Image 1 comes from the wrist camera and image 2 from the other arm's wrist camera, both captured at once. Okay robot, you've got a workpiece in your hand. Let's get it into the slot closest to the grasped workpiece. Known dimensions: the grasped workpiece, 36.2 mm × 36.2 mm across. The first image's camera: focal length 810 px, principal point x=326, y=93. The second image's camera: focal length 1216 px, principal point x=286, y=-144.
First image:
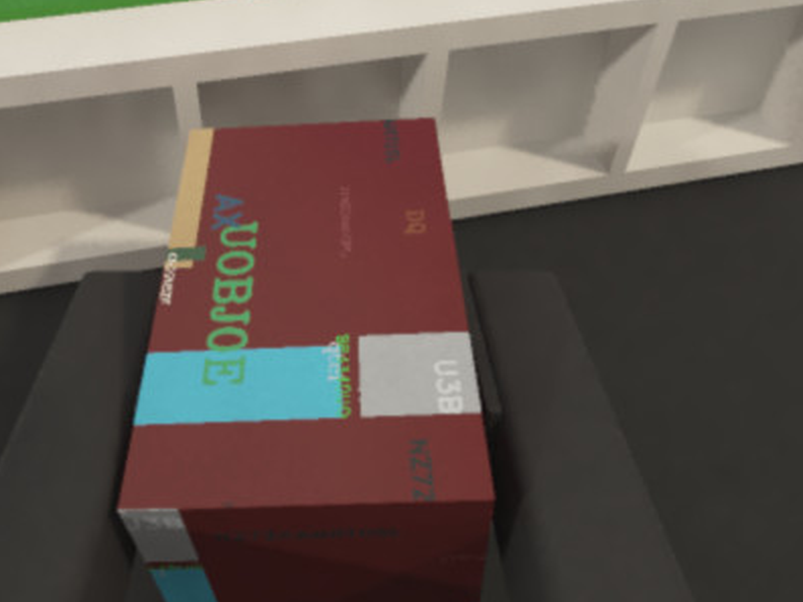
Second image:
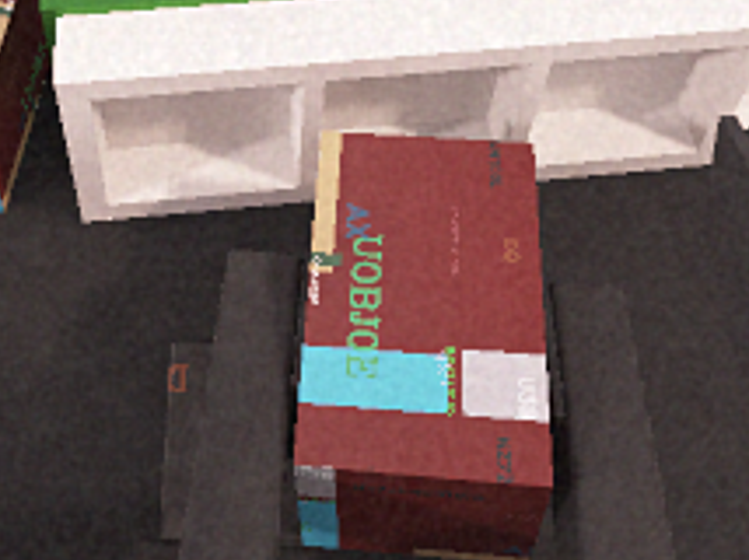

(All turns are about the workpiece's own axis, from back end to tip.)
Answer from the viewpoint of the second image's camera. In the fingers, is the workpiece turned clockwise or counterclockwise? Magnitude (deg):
counterclockwise, 4°
